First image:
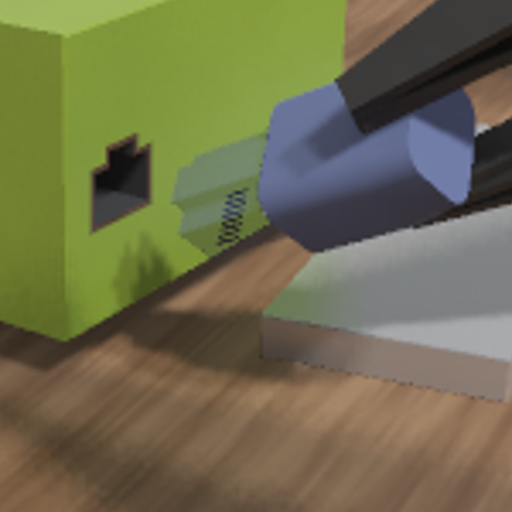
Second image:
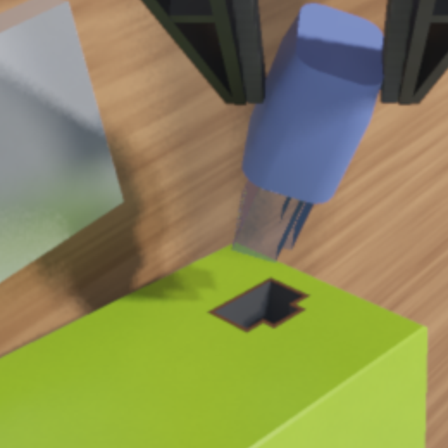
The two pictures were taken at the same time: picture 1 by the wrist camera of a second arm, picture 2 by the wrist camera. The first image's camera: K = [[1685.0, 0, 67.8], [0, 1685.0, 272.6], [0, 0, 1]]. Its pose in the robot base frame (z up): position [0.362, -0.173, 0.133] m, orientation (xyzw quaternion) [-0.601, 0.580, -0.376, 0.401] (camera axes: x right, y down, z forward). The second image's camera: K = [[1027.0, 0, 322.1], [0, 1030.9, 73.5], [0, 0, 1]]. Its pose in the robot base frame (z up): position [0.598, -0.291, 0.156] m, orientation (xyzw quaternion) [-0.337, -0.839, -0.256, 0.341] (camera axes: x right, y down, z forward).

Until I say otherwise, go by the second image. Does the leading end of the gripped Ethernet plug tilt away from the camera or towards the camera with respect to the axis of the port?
Away

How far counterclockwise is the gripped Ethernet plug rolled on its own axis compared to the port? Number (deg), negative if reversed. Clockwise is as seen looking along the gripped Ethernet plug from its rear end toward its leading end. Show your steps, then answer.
Across its leading end, its midline runs from [228, 220] to [285, 237]
Matched to the port, that would run from [238, 209] to [276, 249]
So it's rolled about 42° counterclockwise
Answer: 42

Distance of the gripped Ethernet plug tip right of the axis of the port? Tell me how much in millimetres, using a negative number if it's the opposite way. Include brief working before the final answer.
Leading end at [257, 229], port at [259, 303]
Gap along the axis ≈ 12.5 mm
Pushed straight in, it lands at [259, 303]
Its miss has a component of 0.5 px right
Scale that way ≈ 6.6 px/mm
Offset = 0.5 / 6.6 = 0.1 mm
Answer: 0.1

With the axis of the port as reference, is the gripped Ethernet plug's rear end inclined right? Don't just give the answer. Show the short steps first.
Leading end at [257, 229]
30 mm back along its center line: [326, 76]
If it were straight, that would be at [250, 33]
The difference has a component of 72.3 px right
At about 7.39 px/mm, that's 72.3 / 7.39 = 9.8 mm
Its rear end leans asin(9.8 / 30) = 19° that way, so its leading end points left
Answer: Yes

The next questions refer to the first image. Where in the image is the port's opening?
[121, 187]

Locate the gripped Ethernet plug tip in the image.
[202, 208]

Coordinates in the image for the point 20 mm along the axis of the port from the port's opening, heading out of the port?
[254, 220]

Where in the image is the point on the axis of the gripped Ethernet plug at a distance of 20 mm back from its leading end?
[330, 167]

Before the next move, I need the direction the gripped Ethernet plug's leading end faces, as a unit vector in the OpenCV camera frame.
[-0.69, 0.21, 0.69]

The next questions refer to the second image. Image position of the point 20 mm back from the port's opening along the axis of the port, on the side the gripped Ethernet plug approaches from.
[255, 182]

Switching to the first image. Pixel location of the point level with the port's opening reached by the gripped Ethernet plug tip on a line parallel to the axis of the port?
[120, 188]

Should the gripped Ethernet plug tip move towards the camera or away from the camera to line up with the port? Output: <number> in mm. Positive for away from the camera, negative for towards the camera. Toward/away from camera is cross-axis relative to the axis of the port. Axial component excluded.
0.1
